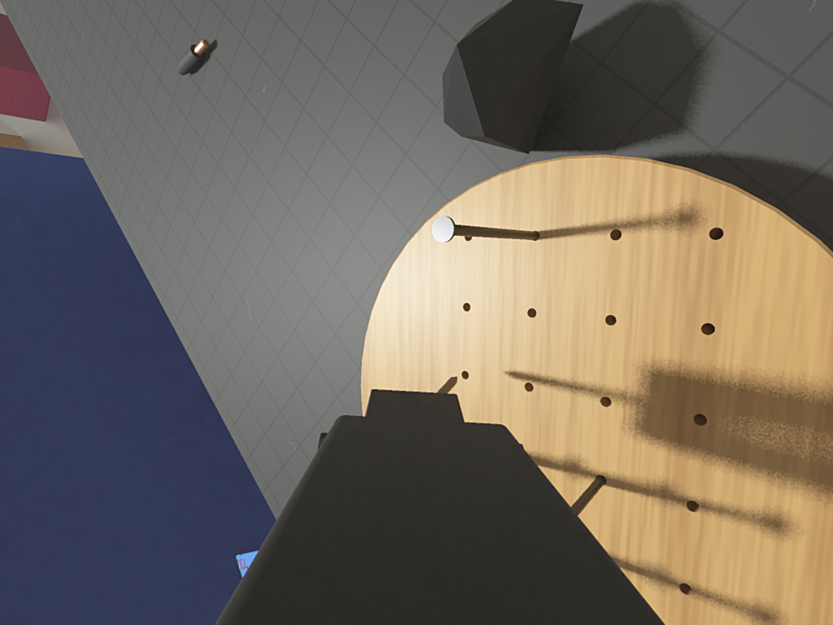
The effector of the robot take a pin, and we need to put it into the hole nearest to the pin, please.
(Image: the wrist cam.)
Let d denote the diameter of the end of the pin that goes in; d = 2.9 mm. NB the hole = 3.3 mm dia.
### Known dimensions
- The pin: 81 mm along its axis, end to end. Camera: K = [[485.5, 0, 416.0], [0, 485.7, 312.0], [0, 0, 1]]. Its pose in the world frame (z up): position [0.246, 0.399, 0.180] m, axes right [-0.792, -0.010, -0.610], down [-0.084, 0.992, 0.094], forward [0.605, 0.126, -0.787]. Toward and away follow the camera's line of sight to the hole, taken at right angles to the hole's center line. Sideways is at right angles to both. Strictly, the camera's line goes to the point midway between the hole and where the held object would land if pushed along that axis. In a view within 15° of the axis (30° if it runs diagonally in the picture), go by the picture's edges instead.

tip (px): (456, 376)
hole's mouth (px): (465, 375)
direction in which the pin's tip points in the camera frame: [0.36, -0.19, 0.91]
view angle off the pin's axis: 25°
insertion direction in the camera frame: [0.61, -0.09, 0.79]
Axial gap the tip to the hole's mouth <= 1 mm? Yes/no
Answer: no
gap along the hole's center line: 14 mm
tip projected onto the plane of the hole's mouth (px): (477, 369)
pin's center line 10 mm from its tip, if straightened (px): (440, 383)
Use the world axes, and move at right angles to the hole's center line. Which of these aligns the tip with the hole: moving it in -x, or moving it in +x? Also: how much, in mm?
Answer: +x, 5 mm
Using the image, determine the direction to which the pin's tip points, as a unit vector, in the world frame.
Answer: [0.28, -0.08, -0.96]
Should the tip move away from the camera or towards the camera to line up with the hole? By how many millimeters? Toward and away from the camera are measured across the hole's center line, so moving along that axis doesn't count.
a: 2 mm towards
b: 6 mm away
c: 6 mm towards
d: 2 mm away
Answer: b
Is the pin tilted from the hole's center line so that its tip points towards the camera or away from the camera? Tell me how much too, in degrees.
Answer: away, 13°
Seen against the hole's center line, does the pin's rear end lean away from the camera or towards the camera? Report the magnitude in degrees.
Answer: towards, 13°
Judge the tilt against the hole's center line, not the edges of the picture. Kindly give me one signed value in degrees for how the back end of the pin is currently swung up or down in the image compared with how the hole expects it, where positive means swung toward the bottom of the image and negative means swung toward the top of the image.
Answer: +11°
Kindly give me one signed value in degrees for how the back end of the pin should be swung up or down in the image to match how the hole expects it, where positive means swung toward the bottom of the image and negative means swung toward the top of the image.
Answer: -11°
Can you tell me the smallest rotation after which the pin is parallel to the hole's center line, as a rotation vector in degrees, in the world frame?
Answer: [4, 16, 0]
